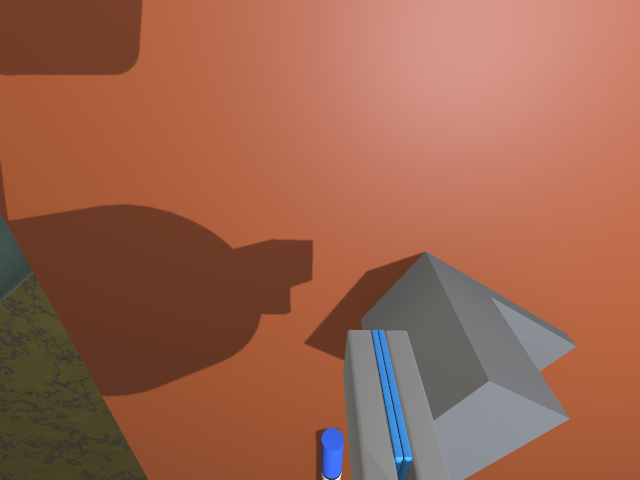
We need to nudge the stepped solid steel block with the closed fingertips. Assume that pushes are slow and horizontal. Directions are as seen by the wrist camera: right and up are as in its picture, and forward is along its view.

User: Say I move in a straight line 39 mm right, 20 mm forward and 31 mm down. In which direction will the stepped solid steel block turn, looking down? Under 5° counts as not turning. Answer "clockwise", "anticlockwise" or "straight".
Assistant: straight

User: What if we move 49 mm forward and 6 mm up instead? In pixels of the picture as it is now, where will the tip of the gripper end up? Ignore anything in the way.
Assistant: (357, 305)
